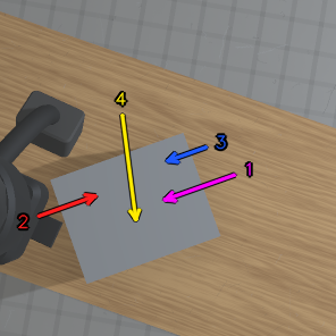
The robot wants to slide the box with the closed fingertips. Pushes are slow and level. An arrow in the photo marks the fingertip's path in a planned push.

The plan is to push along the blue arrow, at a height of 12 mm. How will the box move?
It slides, and turns counterclockwise by about 15° (seen from above).
